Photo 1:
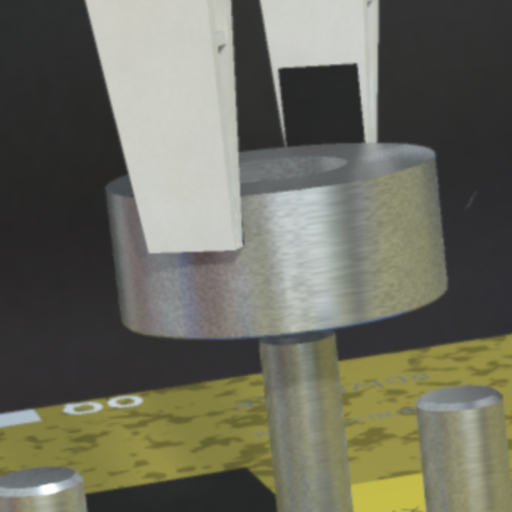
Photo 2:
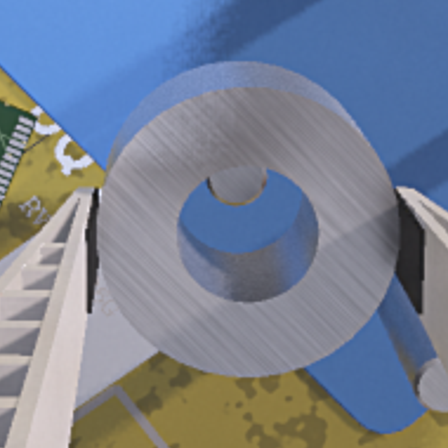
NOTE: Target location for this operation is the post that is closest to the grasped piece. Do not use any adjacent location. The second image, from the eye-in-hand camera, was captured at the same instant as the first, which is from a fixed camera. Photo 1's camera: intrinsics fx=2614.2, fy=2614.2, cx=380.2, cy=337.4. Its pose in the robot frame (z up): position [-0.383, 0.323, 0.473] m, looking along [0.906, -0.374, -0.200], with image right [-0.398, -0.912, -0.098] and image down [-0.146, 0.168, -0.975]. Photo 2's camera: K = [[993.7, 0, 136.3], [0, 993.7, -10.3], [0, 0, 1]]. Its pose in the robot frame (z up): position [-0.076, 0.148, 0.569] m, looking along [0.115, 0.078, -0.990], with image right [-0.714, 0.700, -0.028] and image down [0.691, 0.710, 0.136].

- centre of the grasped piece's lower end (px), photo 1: (284, 303)
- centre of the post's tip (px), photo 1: (296, 331)
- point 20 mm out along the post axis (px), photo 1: (281, 190)
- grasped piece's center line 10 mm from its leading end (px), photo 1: (277, 233)
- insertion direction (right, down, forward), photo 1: [0.10, 0.97, 0.20]
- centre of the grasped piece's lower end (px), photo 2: (238, 192)
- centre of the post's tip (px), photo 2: (236, 177)
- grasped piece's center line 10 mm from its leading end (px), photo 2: (242, 213)
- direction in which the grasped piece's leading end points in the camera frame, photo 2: [0.03, -0.14, 0.99]
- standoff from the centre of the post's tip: 4.0 mm
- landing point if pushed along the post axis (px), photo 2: (236, 184)
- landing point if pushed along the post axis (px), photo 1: (287, 331)

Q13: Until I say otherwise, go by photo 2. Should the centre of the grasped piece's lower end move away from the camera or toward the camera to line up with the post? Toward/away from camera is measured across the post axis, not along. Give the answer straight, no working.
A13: toward

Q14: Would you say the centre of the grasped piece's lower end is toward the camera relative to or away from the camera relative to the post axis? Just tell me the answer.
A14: away
